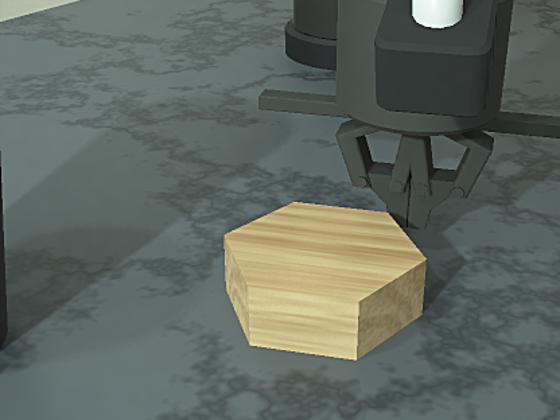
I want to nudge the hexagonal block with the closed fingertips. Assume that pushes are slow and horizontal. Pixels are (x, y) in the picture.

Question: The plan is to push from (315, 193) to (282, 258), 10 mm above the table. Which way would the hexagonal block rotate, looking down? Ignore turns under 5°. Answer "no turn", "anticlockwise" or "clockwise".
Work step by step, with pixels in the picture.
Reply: In the picture, it goes mostly down.
The center of mass is at (322, 274). Projected to the push's height, it's at (322, 279).
The push's line passes left of the center of mass.
Pushing down, left of the center of mass, turns it counterclockwise.
Answer: anticlockwise
